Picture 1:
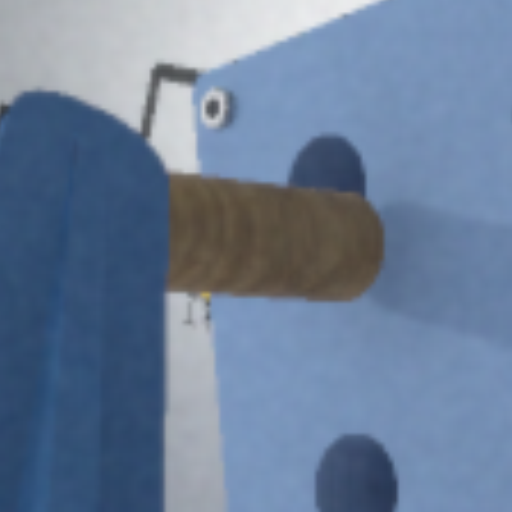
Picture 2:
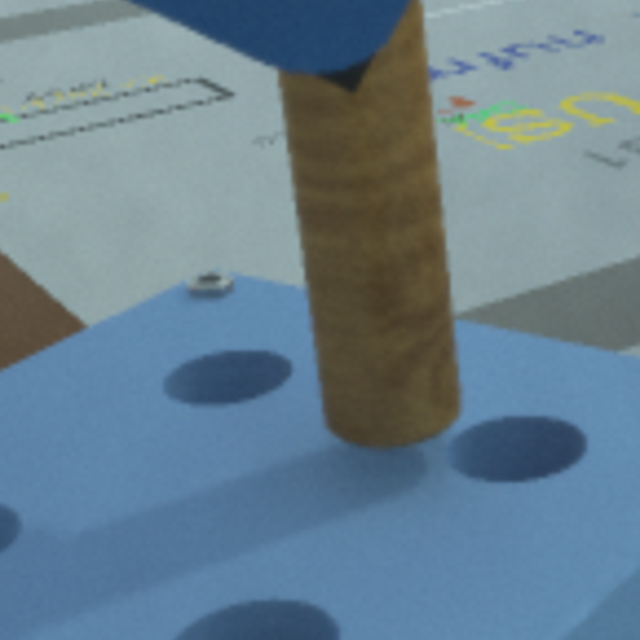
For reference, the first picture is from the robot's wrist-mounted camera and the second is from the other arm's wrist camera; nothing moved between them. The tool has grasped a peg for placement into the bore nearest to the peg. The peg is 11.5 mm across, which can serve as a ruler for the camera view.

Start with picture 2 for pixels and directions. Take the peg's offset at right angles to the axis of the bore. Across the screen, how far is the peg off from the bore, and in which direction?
10.0 mm to the left

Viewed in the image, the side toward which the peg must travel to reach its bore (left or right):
Right
